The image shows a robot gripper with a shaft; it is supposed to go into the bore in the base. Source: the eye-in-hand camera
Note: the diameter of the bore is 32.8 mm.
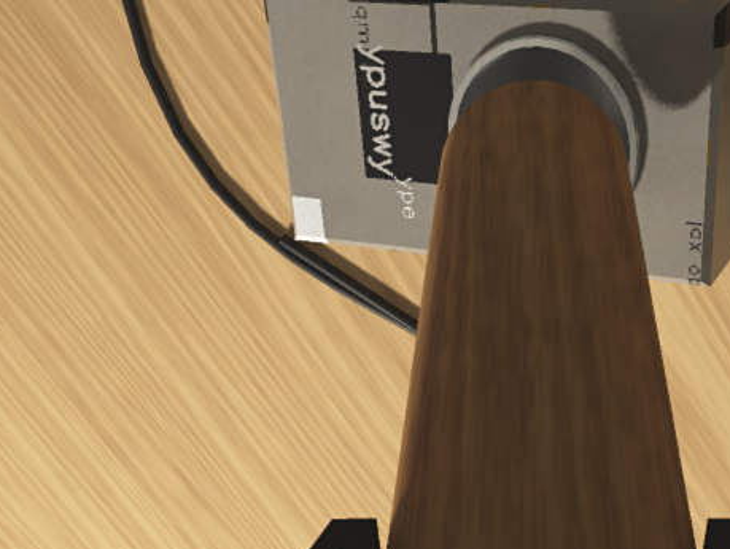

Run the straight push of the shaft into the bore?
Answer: Not yet. Swing the shaft's tail end 21.7° to the left and 3.0° toward the top of the picture, pivoting on its tip. Move the shaft 5 mm to the left. Then guide it straight in.
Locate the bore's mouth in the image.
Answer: (540, 146)
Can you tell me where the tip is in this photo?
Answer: (534, 177)
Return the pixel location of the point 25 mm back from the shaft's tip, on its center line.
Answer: (535, 239)
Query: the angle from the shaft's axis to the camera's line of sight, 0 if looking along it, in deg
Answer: 20.3°
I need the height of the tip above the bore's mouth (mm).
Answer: 17 mm
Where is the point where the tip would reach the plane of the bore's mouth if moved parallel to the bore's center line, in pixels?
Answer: (570, 148)
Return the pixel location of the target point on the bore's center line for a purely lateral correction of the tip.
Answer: (503, 174)
